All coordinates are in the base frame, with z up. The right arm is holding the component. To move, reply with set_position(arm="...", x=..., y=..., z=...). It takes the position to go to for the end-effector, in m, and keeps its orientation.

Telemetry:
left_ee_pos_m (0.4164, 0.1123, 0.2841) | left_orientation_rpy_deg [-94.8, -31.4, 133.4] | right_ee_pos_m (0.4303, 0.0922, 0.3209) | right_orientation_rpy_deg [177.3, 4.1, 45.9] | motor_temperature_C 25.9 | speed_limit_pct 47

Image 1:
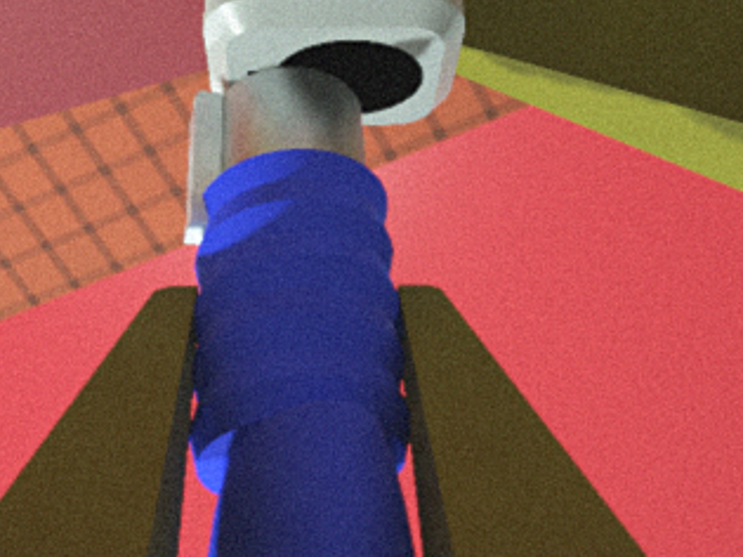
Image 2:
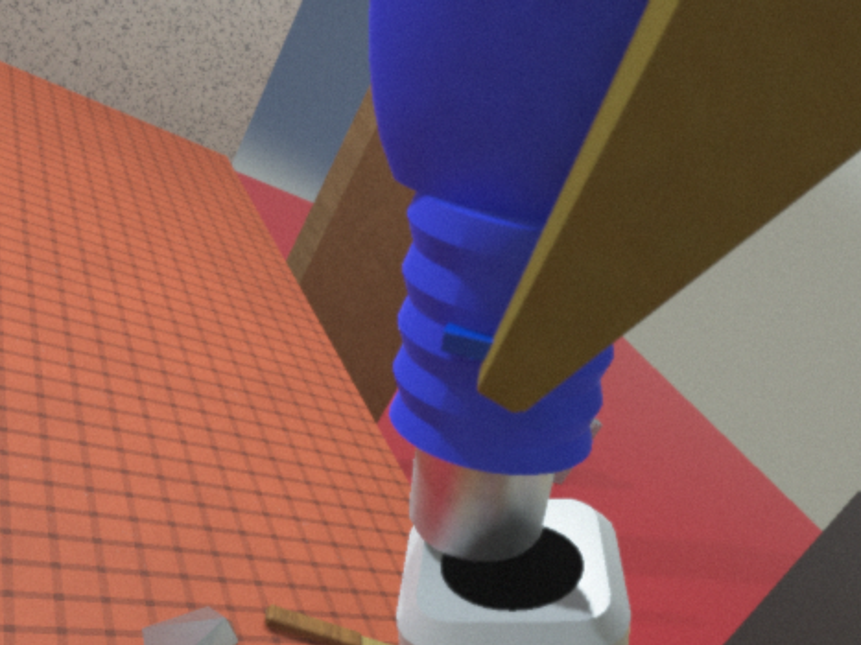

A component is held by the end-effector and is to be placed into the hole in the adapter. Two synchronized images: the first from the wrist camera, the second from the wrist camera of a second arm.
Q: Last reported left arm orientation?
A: [-94.8, -31.4, 133.4]

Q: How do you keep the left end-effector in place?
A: set_position(arm="left", x=0.4164, y=0.1123, z=0.2841)
